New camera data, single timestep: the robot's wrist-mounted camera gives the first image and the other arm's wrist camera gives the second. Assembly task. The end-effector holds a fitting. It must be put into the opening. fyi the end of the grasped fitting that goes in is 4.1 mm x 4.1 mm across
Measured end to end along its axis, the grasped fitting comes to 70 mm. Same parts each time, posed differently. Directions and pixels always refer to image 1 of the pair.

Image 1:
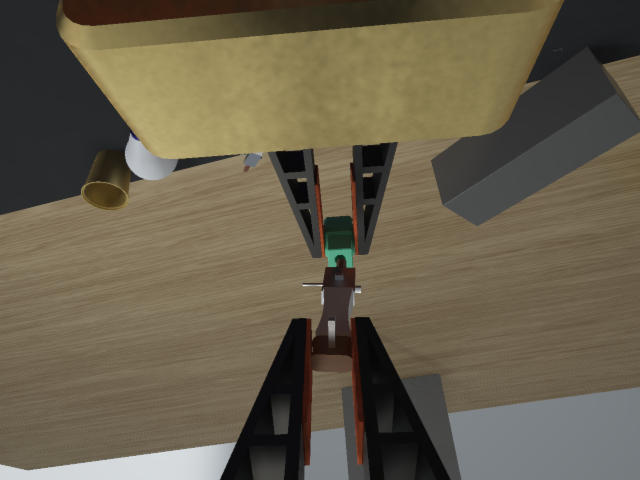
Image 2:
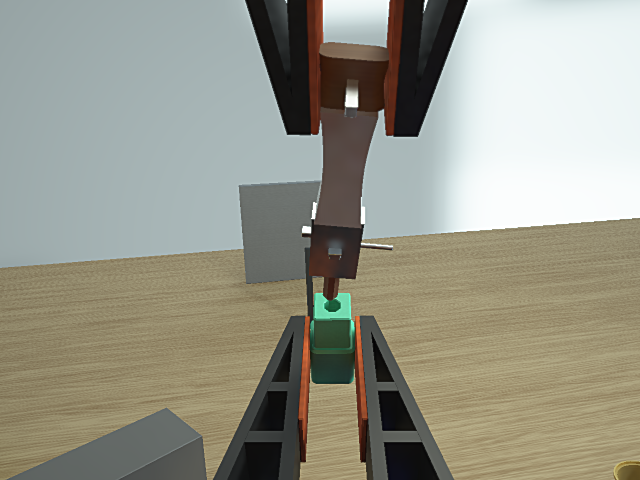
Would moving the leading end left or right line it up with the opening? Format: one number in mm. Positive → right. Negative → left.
-0.6
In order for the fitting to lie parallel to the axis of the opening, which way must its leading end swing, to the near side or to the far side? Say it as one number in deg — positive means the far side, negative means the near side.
-7
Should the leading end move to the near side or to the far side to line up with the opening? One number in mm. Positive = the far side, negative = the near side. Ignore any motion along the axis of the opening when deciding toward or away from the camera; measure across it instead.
3.8

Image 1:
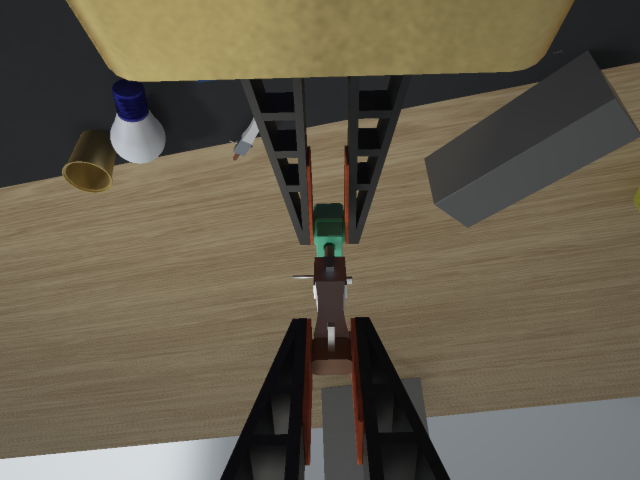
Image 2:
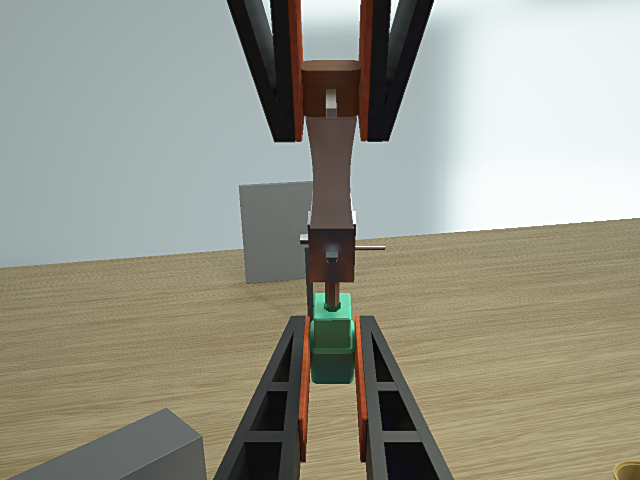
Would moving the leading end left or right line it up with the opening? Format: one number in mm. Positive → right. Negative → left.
0.0
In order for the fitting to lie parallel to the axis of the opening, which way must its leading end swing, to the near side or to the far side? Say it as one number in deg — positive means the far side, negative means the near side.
0
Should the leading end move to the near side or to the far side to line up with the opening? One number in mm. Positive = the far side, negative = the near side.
0.0

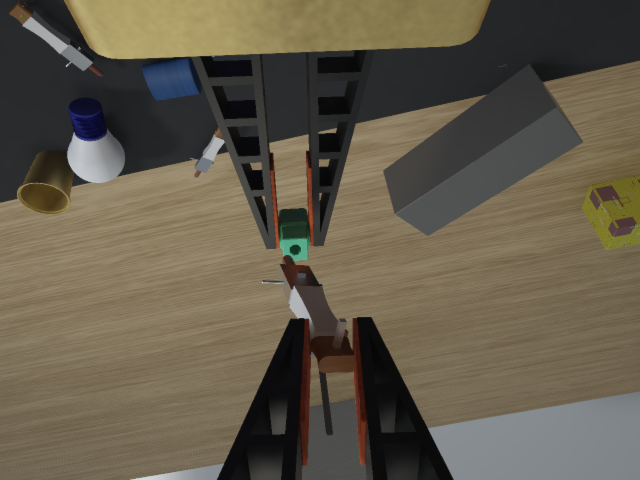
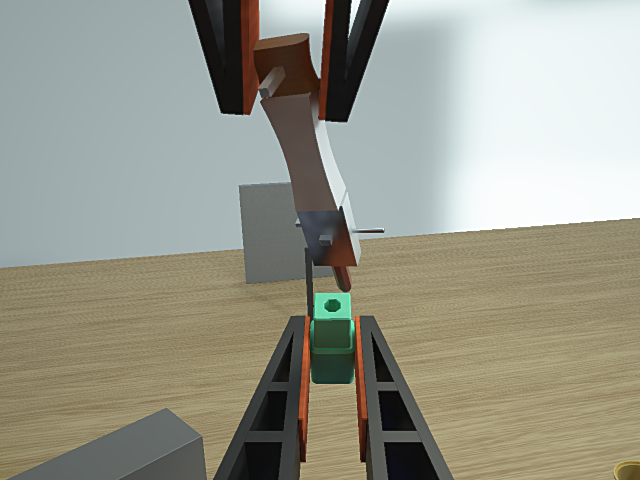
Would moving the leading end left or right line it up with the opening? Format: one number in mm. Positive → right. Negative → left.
4.0
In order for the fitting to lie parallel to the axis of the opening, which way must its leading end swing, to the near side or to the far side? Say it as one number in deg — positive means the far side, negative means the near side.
-1

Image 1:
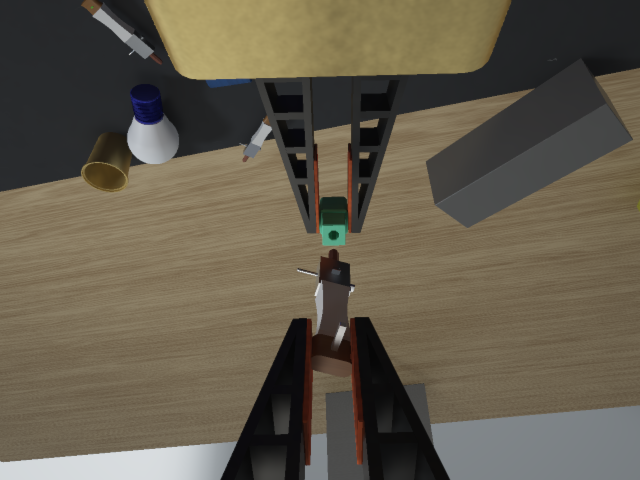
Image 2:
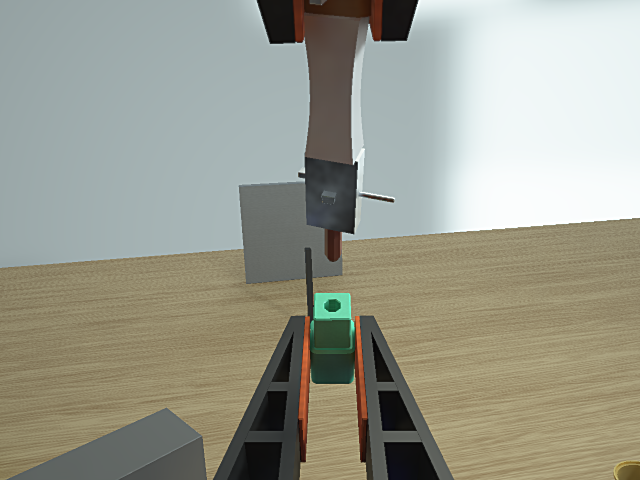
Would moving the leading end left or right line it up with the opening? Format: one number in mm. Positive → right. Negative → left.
0.3
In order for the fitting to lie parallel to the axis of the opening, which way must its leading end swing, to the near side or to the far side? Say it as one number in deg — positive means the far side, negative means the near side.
-1
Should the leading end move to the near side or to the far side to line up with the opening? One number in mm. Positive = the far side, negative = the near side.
3.7

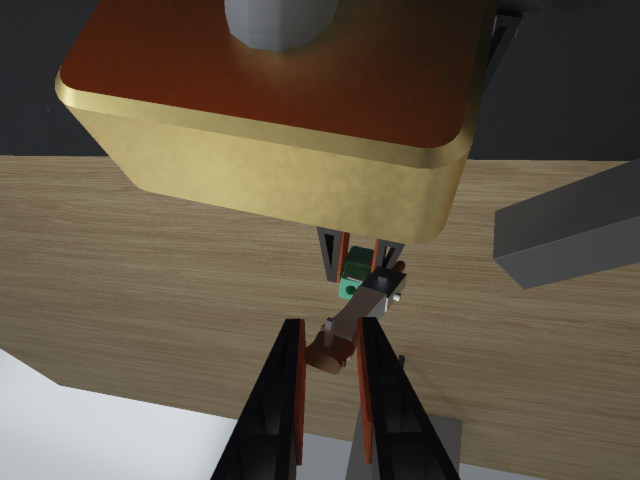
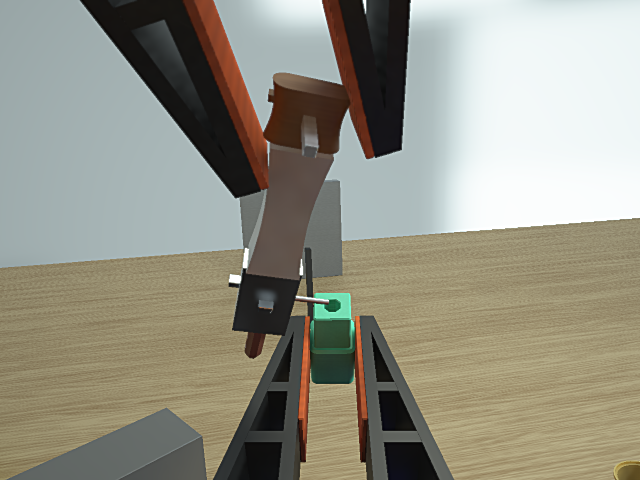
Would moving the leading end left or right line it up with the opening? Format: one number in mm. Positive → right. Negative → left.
-17.6
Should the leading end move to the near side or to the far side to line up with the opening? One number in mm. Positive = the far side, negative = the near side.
25.2
